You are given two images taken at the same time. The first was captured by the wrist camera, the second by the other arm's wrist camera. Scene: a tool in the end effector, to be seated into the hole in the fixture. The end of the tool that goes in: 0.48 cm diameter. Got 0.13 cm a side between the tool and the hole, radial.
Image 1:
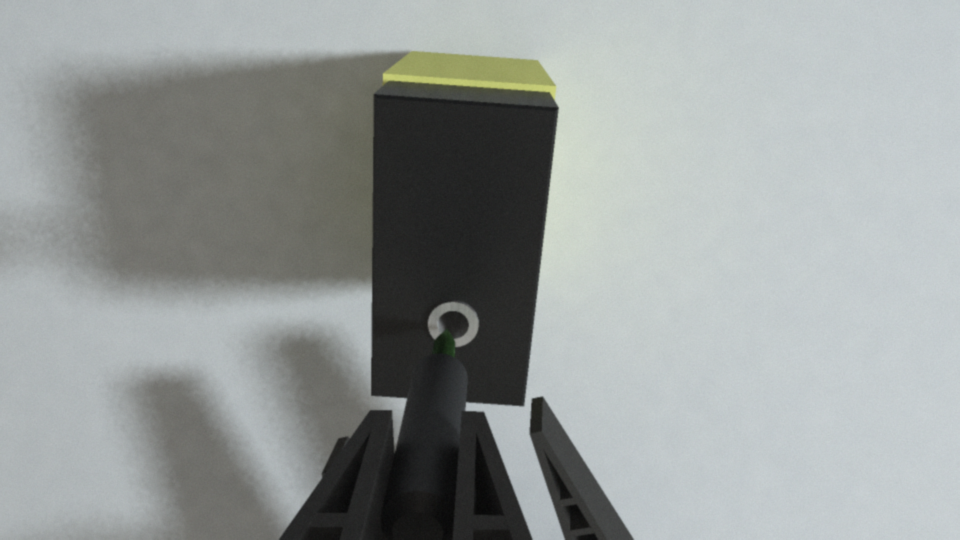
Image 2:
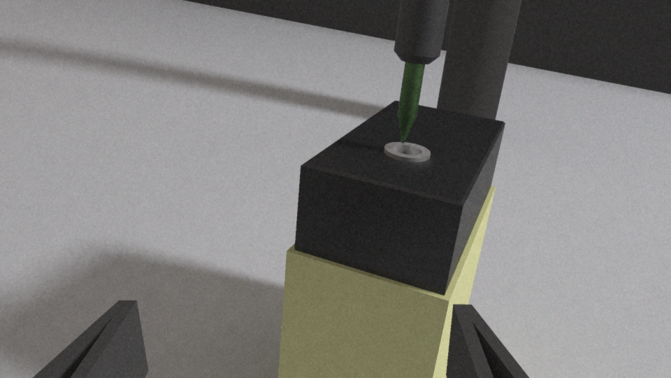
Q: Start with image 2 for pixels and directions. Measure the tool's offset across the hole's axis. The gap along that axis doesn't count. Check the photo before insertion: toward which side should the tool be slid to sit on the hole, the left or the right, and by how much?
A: The right, 1.5 mm
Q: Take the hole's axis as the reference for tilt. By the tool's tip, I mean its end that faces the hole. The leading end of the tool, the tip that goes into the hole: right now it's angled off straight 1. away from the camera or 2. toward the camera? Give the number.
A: 2
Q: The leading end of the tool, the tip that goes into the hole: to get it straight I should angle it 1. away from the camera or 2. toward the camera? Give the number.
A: 1
